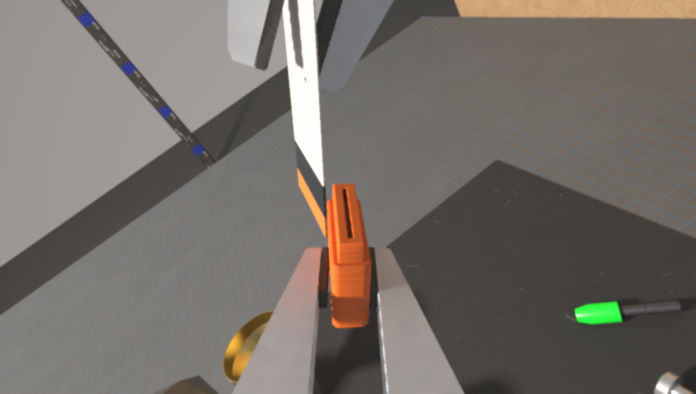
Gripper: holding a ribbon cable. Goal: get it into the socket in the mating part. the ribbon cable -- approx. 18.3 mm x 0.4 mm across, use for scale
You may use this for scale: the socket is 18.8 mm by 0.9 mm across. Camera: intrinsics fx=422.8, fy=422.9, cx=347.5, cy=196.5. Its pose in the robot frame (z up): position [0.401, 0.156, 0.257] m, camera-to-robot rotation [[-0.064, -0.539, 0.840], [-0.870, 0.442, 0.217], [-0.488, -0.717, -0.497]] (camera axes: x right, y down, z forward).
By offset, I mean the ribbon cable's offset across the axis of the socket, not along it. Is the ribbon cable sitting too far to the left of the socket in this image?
Yes
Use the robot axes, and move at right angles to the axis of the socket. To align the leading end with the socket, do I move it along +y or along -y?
-y
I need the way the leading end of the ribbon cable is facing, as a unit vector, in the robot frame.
[0.00, 0.47, -0.88]
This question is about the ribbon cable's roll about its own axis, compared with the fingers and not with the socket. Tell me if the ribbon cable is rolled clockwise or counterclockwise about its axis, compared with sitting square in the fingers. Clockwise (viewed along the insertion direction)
Counterclockwise
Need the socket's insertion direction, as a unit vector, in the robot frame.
[0.02, 0.49, -0.87]
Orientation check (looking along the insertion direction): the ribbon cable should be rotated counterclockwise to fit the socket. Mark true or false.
False
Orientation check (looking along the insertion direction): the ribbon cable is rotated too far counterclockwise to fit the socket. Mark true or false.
True
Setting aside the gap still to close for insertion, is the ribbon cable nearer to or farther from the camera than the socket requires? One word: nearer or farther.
nearer
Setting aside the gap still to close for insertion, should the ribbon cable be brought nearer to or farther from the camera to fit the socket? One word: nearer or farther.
farther
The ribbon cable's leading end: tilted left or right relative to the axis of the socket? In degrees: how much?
Right, 1°
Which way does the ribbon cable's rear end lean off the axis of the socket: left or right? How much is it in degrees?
Left, 1°
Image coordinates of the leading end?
(312,208)
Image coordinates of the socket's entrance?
(347,210)
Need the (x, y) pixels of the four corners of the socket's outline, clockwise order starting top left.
(342,188), (346,187), (352,237), (348,237)
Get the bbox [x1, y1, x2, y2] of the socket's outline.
[342, 187, 352, 237]
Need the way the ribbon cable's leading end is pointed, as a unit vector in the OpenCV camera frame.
[0.02, 0.84, 0.54]
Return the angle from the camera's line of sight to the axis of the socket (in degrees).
54°
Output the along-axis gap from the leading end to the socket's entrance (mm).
10 mm
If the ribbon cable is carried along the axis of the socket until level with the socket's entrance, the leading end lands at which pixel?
(314,251)
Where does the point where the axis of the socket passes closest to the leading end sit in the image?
(347,170)
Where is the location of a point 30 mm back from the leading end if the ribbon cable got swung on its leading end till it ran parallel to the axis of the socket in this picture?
(303,38)
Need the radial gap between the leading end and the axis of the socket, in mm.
15 mm
